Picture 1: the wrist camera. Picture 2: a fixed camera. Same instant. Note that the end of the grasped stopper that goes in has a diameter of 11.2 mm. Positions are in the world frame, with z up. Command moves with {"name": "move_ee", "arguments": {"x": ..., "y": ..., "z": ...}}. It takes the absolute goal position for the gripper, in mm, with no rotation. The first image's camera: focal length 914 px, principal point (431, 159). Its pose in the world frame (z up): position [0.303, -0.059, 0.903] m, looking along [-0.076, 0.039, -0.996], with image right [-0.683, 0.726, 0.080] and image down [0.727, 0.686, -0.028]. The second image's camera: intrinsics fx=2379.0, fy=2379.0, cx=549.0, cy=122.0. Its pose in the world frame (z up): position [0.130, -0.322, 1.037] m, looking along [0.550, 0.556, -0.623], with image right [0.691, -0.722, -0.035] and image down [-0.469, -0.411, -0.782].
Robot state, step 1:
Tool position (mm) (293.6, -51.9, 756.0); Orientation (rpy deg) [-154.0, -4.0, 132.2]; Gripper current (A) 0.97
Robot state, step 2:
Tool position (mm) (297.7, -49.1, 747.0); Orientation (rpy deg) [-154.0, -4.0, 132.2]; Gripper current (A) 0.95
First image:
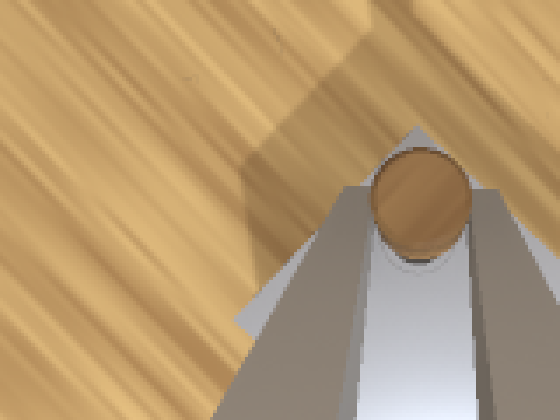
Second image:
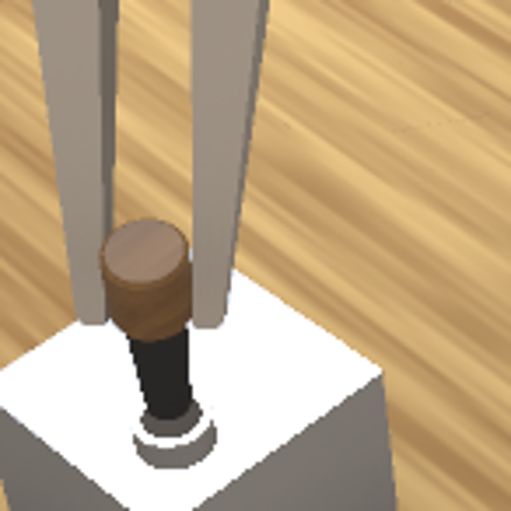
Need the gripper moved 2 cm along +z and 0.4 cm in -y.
{"name": "move_ee", "arguments": {"x": 297.7, "y": -53.1, "z": 767.0}}
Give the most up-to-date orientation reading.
[-154.0, -4.0, 132.2]
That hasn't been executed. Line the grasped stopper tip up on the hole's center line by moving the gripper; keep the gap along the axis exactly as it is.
{"name": "move_ee", "arguments": {"x": 297.7, "y": -49.1, "z": 747.0}}
